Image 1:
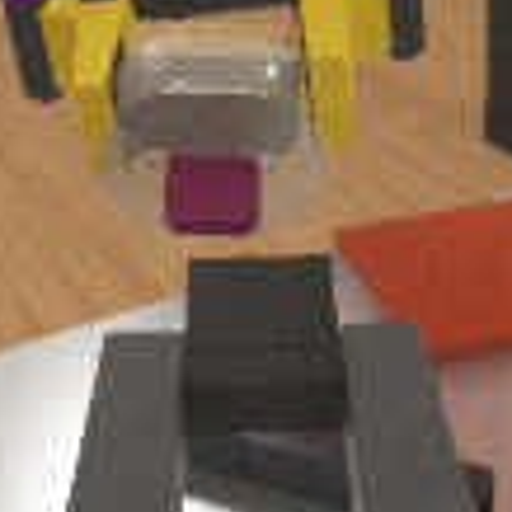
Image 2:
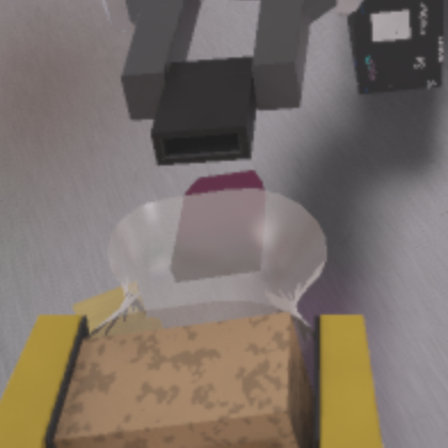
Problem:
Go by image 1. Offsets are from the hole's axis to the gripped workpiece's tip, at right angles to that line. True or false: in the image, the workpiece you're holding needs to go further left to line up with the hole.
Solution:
False

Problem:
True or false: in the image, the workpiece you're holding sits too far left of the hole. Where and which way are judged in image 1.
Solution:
True

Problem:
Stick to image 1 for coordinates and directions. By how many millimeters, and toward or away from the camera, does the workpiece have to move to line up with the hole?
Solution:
0.9 mm away from the camera.

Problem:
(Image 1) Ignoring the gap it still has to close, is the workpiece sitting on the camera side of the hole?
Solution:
Yes
